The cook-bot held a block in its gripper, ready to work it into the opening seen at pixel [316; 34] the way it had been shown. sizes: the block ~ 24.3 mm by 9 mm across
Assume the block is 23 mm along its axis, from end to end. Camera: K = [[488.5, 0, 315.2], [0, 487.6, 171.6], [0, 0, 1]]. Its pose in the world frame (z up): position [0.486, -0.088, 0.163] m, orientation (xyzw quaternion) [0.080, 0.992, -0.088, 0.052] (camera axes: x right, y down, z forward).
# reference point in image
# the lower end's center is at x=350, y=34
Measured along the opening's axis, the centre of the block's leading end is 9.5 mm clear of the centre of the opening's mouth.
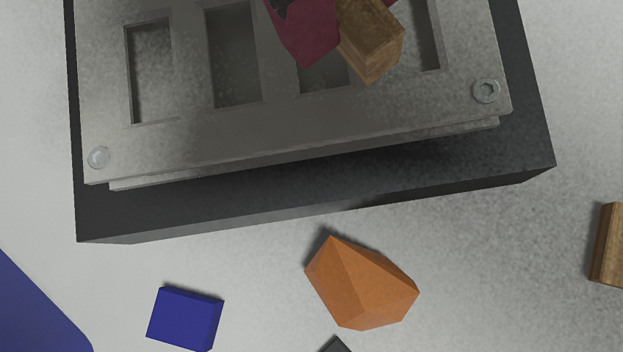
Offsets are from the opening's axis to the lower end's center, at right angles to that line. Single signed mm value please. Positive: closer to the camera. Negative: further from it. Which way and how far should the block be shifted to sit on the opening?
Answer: -6.4
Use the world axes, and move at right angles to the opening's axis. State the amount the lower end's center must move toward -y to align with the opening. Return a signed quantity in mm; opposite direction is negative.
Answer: 6.2
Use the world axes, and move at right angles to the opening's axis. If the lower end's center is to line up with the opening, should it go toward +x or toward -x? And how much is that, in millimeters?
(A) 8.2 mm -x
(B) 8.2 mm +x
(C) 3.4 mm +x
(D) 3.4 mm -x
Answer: B
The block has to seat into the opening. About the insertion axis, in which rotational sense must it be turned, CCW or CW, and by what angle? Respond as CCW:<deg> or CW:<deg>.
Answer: CW:28
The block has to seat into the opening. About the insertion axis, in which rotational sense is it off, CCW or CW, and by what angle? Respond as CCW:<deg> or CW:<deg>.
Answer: CCW:28
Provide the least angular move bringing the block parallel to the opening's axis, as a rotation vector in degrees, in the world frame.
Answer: [7, -1, 0]
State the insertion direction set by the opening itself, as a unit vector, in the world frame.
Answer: [0.00, 0.00, -1.00]
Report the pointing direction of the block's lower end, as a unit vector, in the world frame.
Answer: [-0.01, -0.11, -0.99]
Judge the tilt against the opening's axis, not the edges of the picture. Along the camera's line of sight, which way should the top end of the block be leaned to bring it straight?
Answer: Away from the camera
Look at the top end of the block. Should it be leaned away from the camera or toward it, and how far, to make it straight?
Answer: Away from the camera, 7 degrees
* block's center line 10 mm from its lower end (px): x=348, y=18
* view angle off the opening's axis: 26°
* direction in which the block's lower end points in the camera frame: [0.11, 0.05, 0.99]
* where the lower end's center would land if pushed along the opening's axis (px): x=352, y=51
